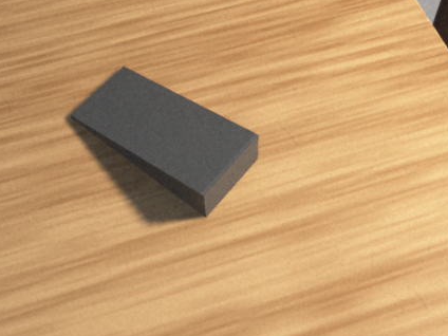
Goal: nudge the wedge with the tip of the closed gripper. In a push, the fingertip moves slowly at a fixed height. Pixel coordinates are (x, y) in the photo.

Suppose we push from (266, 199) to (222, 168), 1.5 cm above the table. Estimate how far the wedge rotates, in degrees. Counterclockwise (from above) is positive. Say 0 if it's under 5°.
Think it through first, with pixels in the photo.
In the photo, it goes mostly left.
The center of mass is at (178, 142). Projected to the push's height, it's at (177, 135).
The push's line passes through the center of mass.
Pushing left, through the center of mass, slides it with almost no turn.
Answer: 0
